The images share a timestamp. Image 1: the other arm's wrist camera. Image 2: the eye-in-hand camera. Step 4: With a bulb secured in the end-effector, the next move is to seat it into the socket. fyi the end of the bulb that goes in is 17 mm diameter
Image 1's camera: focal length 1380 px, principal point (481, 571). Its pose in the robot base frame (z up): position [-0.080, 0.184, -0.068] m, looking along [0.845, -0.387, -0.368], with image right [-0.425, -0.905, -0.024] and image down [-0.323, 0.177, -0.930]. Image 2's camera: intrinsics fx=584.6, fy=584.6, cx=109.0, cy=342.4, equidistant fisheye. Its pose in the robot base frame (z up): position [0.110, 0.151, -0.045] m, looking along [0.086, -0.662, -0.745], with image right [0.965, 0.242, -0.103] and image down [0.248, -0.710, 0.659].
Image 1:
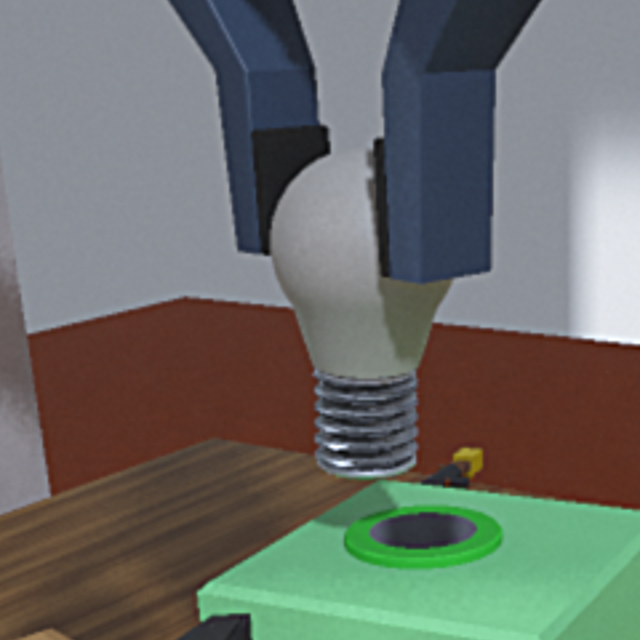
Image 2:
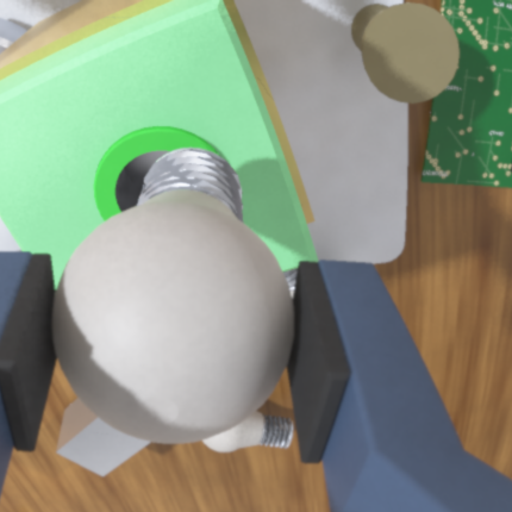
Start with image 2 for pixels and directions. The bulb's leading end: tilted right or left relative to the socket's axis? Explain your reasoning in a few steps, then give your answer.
Leading end at (193, 190)
30 mm back along its center line: (177, 295)
If it were straight, that would be at (196, 296)
The difference has a component of 19.0 px left
At about 7.87 px/mm, that's 19.0 / 7.87 = 2.4 mm
Its rear end leans asin(2.4 / 30) = 5° that way, so its leading end points right
Answer: right
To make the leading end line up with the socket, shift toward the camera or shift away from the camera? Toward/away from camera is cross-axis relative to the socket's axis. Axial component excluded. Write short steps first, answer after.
Image 2: leading end at (193, 190), socket at (161, 193)
Image 1: leading end at (366, 462), socket at (423, 530)
Let g be the gap along the axis, d the offset away from image 2's camera, and s the offset to the right in image 2
s ≈ 5.6 mm
In image 2 it looks -0.9 mm out along the axis: 0.45 g + 0.89 d - 0.05 s = -0.9
In image 1 it looks 11.5 mm out along the axis: 0.94 g + 0.21 d + 0.26 s = 11.5
Solving: g = 12.2 mm, d = -6.9 mm
Answer: away
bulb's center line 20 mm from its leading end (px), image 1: (365, 344)
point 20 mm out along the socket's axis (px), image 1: (418, 414)
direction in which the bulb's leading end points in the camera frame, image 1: [-0.03, 0.91, 0.42]
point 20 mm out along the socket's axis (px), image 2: (158, 248)
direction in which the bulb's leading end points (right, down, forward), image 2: [0.18, -0.65, 0.73]
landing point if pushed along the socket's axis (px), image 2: (191, 162)
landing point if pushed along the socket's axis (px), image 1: (370, 532)
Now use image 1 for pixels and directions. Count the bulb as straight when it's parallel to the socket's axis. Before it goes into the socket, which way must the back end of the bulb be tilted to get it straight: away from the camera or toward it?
The back end must be tilted 4° away from the camera.
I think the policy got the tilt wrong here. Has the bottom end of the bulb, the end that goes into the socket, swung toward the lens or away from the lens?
away
